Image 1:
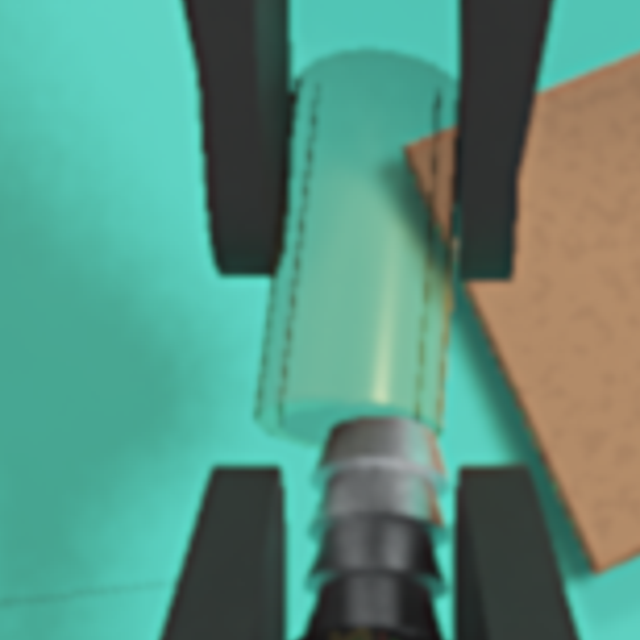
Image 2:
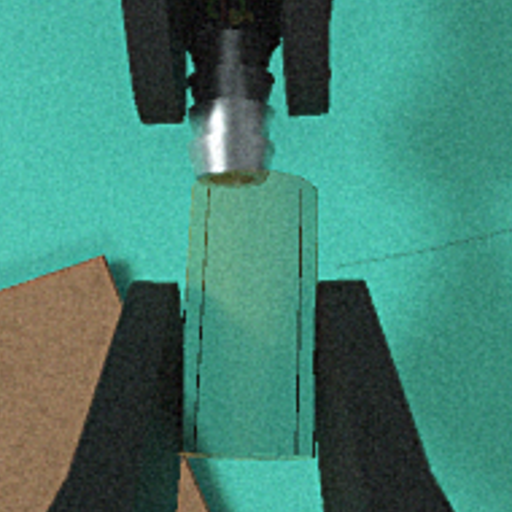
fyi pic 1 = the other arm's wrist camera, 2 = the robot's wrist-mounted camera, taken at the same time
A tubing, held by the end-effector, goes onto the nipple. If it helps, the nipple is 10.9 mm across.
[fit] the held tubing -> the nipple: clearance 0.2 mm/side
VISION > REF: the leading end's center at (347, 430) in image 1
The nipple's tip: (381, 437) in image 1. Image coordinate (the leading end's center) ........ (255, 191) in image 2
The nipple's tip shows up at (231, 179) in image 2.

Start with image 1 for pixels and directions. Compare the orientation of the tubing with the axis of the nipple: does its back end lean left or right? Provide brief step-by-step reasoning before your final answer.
Leading end at (347, 430)
30 mm back along its center line: (376, 110)
If it were straight, that would be at (363, 133)
The difference has a component of 12.1 px right
At about 10.93 px/mm, that's 12.1 / 10.93 = 1.1 mm
Its back end leans asin(1.1 / 30) = 2° that way, so its leading end points left
Answer: Right

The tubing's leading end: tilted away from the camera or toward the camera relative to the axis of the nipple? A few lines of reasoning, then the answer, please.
Leading end at (347, 430)
30 mm back along its center line: (376, 110)
If it were straight, that would be at (363, 133)
The difference has a component of 25.8 px toward the camera
At about 6.65 px/mm, that's 25.8 / 6.65 = 3.9 mm
Its back end leans asin(3.9 / 30) = 7° that way, so its leading end points away from the camera
Answer: Away

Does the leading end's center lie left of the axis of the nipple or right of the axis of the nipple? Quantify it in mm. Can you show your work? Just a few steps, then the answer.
Leading end at (347, 430), nipple at (381, 437)
Gap along the axis ≈ 1.1 mm
Pushed straight on, it lands at (346, 442)
Its miss has a component of 34.7 px left
Scale that way ≈ 12.59 px/mm
Offset = 34.7 / 12.59 = 2.8 mm
Answer: 2.8 mm left

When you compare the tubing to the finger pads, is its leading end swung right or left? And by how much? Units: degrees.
3° left
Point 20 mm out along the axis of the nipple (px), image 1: (390, 226)
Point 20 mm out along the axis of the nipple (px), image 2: (231, 347)
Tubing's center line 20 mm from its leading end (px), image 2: (249, 355)
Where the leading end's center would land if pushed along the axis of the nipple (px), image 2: (255, 182)

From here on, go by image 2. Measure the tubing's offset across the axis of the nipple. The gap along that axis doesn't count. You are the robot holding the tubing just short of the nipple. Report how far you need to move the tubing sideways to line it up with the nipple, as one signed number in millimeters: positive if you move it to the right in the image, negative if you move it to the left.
-2.8 mm

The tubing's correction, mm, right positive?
-2.8 mm
